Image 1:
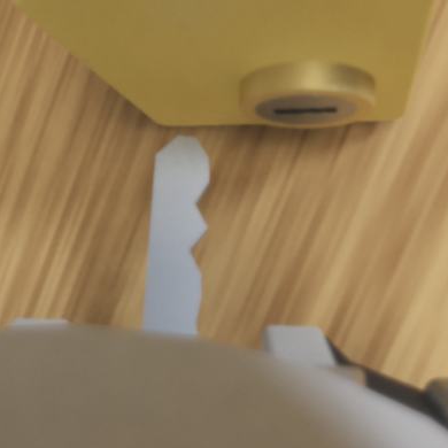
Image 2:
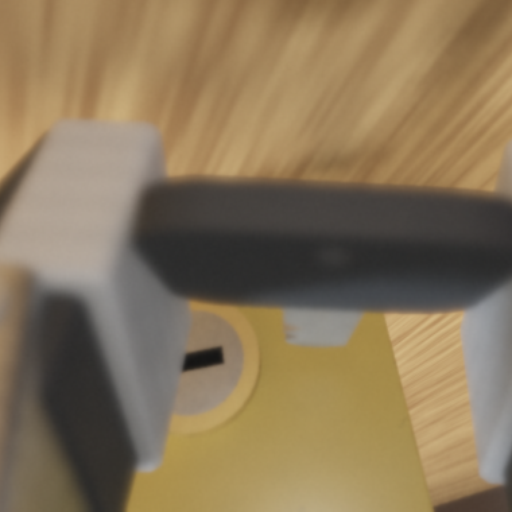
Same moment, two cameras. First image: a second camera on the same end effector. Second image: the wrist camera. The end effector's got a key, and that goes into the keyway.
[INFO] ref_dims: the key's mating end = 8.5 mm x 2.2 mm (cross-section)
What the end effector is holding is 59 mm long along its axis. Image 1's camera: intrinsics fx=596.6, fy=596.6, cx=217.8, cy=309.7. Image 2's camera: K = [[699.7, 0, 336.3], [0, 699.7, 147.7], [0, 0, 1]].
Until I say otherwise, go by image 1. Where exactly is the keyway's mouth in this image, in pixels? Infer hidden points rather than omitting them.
(305, 110)
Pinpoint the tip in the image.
(187, 139)
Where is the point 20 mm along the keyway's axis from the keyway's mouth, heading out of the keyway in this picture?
(299, 251)
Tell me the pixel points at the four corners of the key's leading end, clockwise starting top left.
(178, 135), (195, 137), (196, 143), (178, 141)
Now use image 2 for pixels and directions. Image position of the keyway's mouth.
(191, 361)
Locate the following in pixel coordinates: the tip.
(312, 338)
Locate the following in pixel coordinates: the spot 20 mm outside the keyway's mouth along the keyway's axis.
(166, 317)
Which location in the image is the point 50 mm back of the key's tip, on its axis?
(331, 248)
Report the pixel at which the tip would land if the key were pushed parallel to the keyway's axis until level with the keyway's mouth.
(312, 346)
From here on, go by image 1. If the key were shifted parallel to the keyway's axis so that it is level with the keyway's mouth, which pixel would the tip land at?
(188, 111)
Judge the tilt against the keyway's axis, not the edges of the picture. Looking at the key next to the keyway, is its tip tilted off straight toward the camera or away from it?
Its tip is tilted off away from the camera.
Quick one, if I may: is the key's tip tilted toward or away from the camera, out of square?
Away
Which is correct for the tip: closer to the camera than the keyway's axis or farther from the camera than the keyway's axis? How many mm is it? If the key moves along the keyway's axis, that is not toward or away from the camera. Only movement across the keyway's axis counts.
Farther, 2.0 mm
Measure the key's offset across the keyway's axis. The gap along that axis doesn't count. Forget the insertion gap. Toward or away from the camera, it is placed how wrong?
Too far away from the camera
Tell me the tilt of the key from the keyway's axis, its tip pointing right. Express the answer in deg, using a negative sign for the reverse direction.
1
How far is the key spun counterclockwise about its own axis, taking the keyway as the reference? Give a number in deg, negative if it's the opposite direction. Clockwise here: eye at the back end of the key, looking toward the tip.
-14
